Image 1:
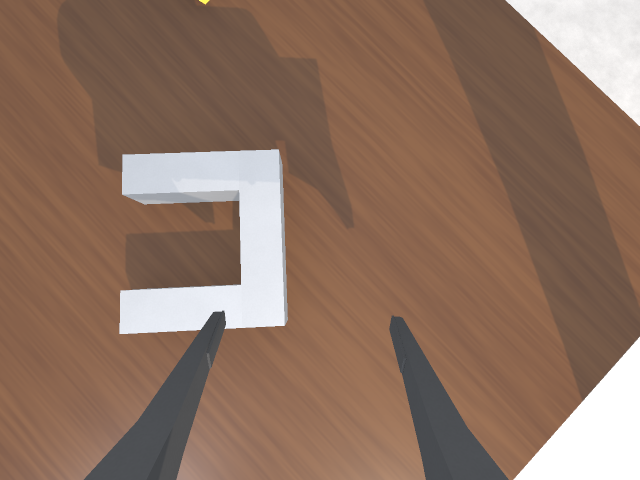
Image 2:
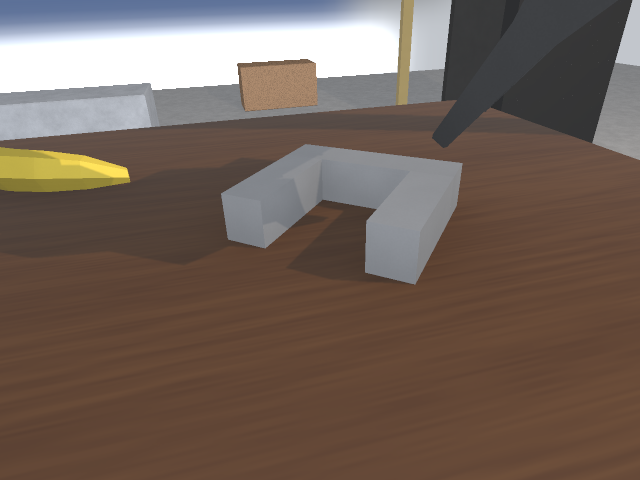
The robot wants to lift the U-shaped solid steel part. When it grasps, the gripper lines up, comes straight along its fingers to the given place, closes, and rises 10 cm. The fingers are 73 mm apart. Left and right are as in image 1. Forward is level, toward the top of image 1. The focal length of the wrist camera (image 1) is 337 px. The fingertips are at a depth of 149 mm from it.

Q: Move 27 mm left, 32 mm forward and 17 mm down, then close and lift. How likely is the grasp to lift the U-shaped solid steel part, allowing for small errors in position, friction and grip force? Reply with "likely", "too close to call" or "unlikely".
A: too close to call
